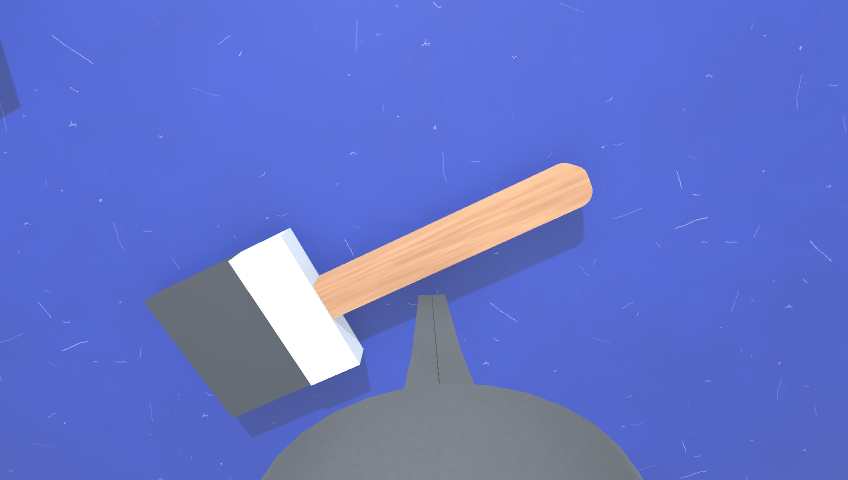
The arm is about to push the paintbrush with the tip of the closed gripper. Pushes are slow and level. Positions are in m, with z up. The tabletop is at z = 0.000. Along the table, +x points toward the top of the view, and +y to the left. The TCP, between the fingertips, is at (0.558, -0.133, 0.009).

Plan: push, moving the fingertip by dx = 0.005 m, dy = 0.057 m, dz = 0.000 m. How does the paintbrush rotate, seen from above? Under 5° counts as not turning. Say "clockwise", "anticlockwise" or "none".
anticlockwise
